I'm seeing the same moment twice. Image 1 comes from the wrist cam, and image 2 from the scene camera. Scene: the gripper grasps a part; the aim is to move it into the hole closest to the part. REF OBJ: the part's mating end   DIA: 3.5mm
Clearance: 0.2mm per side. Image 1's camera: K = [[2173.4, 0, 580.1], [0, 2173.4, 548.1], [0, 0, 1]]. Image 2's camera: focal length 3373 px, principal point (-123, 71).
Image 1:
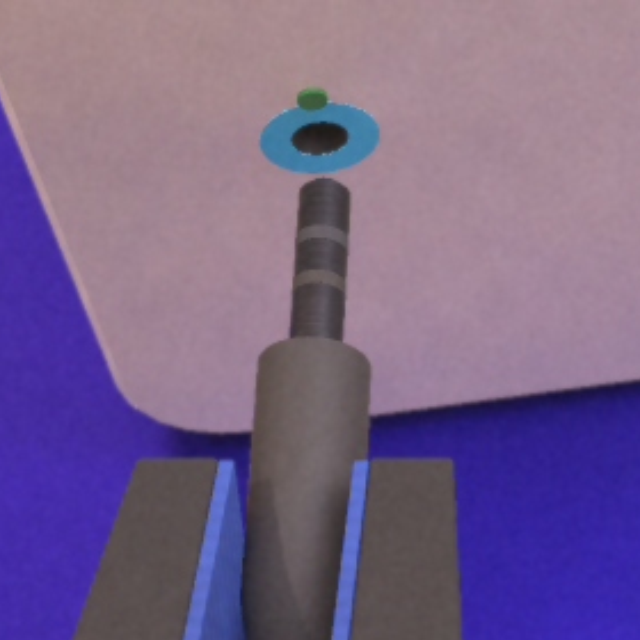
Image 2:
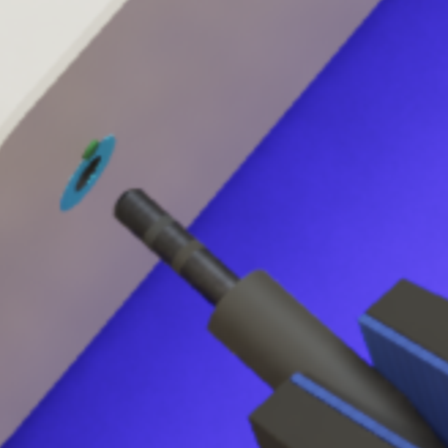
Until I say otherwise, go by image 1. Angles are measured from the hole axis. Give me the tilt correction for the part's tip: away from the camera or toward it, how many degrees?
Toward the camera, 3°

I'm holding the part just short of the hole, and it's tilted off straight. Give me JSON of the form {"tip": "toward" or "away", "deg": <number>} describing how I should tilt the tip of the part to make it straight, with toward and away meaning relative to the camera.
{"tip": "toward", "deg": 3}

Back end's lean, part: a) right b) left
b

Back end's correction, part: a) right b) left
a
